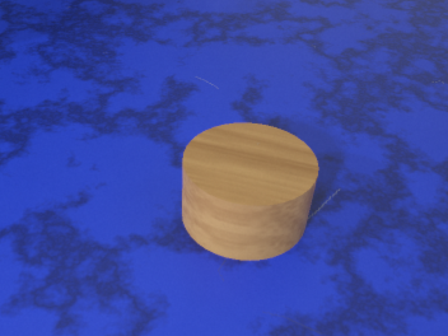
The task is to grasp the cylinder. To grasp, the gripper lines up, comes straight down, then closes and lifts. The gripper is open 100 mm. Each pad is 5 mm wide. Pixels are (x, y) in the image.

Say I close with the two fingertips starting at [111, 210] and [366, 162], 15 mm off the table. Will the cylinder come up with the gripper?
Yes.
